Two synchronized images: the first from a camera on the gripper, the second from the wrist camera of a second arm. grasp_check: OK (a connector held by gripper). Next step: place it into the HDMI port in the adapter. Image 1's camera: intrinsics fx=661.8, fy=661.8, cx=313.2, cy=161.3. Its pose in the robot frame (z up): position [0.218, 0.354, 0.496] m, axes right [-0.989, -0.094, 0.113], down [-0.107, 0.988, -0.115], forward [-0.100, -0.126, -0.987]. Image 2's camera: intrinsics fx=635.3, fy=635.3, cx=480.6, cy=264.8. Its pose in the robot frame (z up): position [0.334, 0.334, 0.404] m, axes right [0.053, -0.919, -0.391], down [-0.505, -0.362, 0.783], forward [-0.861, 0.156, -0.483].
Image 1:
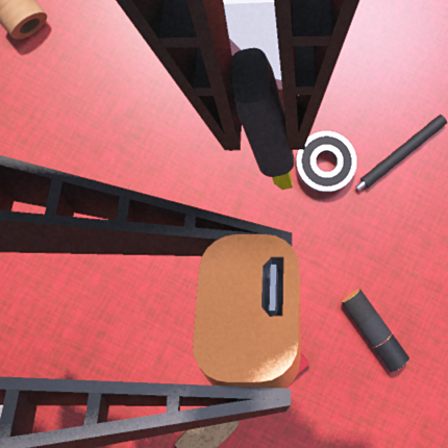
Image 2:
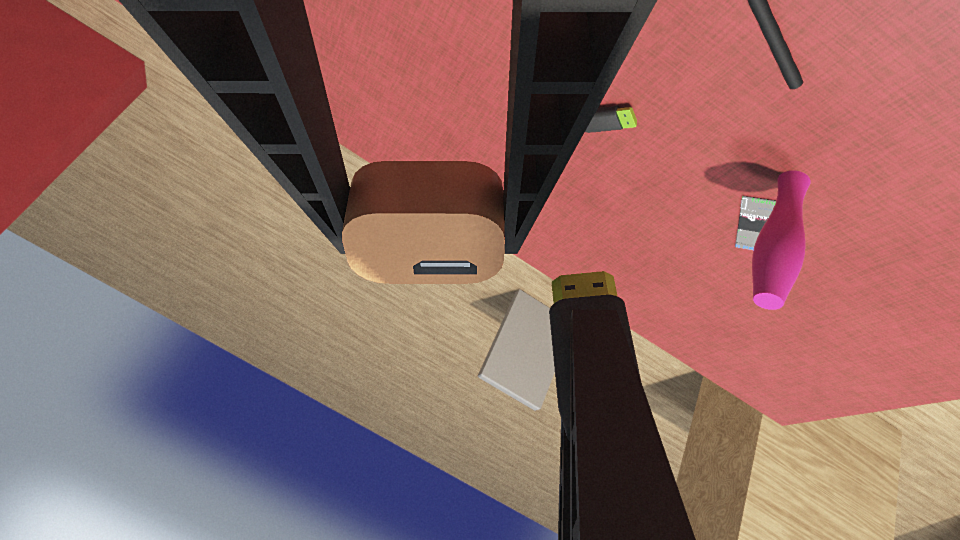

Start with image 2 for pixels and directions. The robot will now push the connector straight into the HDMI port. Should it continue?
No. Swing the connector's tail end 6° to the far side, pivoting on its tip. Twist it 8° clockwise, as seen from its tail end. Move the connector 30.9 mm left and 3.6 mm to the near side. Then slide it straight in.
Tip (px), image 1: [280, 166]
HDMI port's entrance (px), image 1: [272, 286]
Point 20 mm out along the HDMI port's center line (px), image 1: [266, 254]
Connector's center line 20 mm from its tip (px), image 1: [266, 124]
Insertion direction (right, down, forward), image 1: [0.01, 0.50, 0.87]
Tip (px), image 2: [582, 279]
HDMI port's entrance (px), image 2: [445, 267]
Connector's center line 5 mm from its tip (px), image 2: [584, 295]
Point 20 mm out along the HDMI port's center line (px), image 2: [441, 342]
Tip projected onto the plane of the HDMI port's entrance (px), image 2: [581, 271]
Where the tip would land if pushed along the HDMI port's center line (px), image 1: [281, 170]
